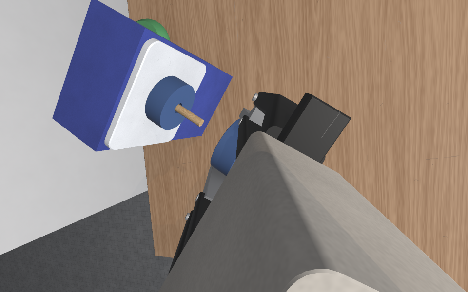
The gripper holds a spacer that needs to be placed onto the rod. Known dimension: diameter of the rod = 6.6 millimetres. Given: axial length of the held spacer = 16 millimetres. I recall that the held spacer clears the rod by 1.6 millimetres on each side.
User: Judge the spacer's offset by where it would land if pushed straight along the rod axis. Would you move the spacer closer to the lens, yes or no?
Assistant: No
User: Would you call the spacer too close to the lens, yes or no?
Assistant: Yes
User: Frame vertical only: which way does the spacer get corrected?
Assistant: Toward the top
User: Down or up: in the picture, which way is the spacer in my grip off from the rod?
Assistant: down
